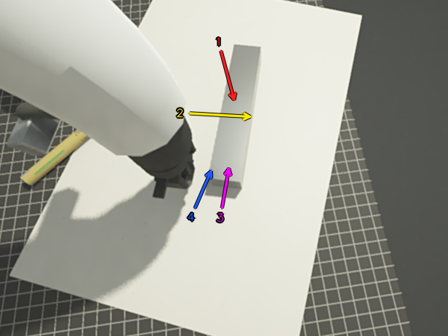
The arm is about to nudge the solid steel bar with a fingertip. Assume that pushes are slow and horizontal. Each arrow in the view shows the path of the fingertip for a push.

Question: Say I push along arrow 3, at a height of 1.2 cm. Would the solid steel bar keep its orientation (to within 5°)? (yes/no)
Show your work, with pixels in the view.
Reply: The push goes from (222, 207) to (228, 168).
In the view, it goes mostly up.
The center of mass is at (237, 112).
The push's line passes through the center of mass.
Pushing up, through the center of mass, slides it with almost no turn.
Answer: yes
